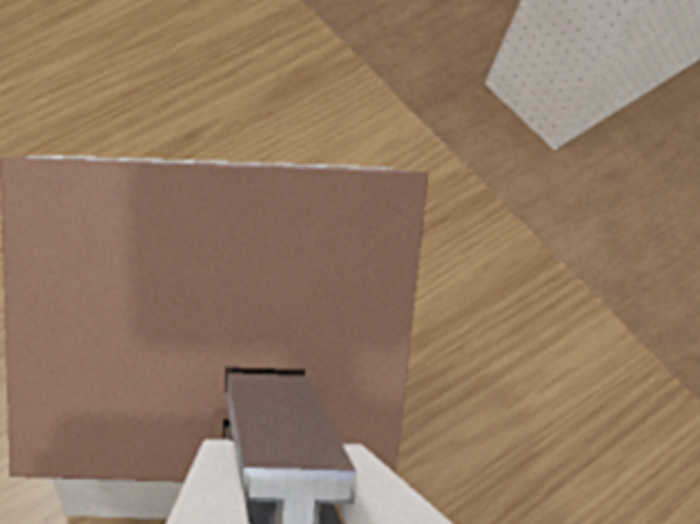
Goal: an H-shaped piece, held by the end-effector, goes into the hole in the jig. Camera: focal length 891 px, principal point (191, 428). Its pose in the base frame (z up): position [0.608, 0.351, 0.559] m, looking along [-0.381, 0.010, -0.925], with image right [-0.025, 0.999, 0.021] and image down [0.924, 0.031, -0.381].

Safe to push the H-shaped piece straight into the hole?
Yes. It's lined up and straight, so push it straight in.
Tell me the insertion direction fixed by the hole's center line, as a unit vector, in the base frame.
[-0.64, 0.00, -0.77]
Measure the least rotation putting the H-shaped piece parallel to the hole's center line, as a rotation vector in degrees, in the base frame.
[0, 0, 0]
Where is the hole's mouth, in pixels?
(263, 406)
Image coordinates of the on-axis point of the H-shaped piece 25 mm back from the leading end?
(273, 443)
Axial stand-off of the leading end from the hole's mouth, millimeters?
4.7 mm
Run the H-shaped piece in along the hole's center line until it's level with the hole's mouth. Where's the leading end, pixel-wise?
(263, 406)
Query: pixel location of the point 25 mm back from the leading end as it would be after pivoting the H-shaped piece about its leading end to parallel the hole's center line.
(273, 443)
